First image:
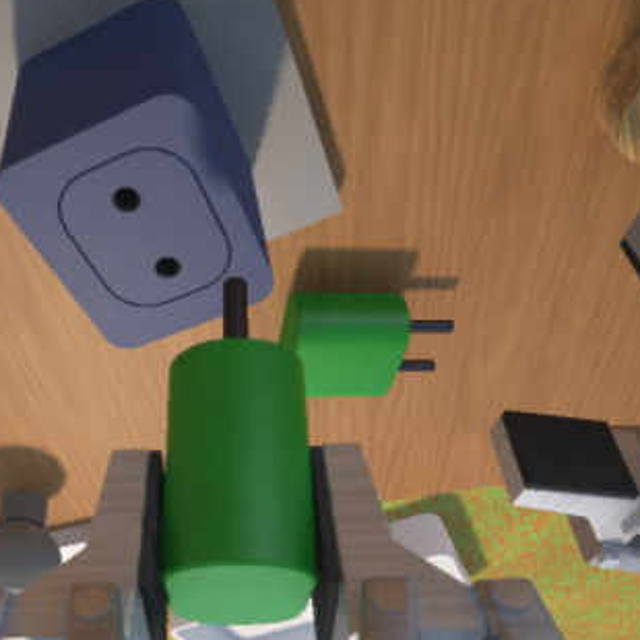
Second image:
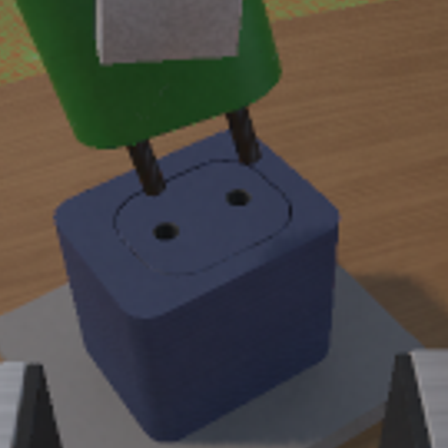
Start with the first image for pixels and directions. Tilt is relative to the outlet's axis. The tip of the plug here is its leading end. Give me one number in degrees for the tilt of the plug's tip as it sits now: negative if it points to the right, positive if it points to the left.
-5°
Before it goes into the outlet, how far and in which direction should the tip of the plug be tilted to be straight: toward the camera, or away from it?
11° away from the camera
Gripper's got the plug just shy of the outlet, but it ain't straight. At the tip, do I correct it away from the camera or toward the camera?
Away
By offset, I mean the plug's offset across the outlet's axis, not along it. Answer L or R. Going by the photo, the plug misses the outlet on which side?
R
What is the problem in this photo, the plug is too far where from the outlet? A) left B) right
B
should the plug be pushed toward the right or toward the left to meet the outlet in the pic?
toward the left
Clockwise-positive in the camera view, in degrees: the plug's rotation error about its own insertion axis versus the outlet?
21°
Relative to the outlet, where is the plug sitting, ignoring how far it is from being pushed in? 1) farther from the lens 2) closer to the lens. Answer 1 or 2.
1
